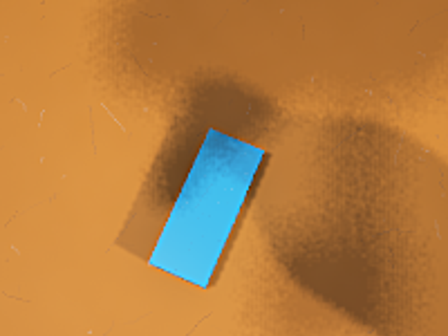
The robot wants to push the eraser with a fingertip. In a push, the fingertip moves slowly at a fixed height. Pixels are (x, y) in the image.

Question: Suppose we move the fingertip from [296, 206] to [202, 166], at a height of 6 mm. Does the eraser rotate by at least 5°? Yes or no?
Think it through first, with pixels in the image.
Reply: In the image, it goes mostly left.
The center of mass is at [207, 208].
The push's line passes above the center of mass.
Pushing left, above the center of mass, turns it counterclockwise.
Answer: Yes
